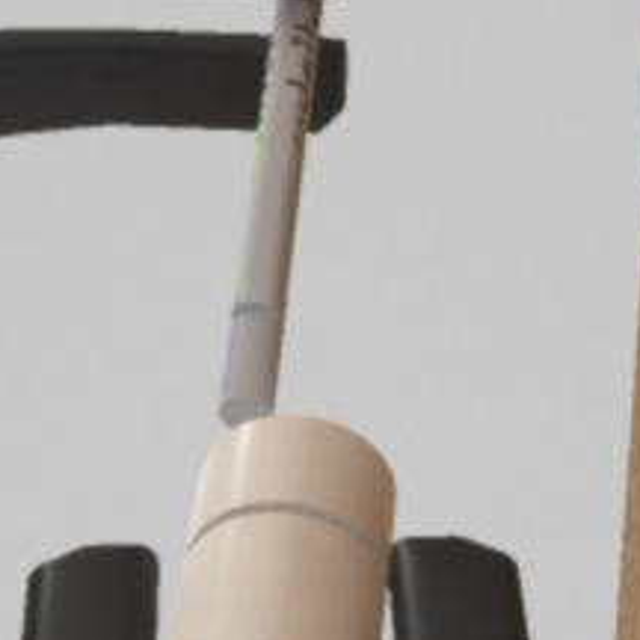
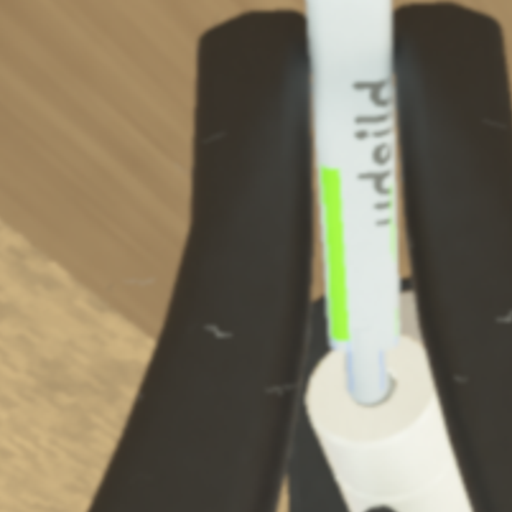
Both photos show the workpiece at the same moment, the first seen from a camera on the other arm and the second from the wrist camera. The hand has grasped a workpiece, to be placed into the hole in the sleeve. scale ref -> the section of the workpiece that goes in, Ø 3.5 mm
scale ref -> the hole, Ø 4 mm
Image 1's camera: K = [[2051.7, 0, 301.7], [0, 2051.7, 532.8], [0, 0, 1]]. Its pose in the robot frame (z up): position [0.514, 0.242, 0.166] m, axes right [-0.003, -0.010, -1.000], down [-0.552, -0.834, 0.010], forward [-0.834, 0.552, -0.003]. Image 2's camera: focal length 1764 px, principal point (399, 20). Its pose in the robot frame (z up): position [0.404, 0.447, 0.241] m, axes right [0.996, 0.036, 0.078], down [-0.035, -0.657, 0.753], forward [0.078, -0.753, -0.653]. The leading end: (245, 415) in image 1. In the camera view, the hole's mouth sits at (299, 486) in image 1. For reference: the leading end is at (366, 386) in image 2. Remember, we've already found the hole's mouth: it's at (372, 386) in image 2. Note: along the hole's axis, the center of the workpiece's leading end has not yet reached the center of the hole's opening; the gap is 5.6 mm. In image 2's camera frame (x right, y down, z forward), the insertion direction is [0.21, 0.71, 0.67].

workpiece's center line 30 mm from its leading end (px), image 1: (289, 88)
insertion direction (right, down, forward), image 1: [-0.10, 0.68, -0.73]
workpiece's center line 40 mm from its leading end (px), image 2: (350, 34)
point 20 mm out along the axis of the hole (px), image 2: (317, 240)
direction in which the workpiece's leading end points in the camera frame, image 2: [0.01, 0.72, 0.69]
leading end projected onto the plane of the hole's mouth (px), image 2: (381, 424)
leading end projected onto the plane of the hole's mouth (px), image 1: (233, 474)

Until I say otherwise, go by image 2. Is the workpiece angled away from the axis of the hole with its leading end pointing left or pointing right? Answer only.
left

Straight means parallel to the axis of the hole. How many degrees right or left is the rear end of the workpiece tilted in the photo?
11° right.

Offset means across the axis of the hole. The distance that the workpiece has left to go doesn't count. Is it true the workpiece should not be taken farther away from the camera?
No
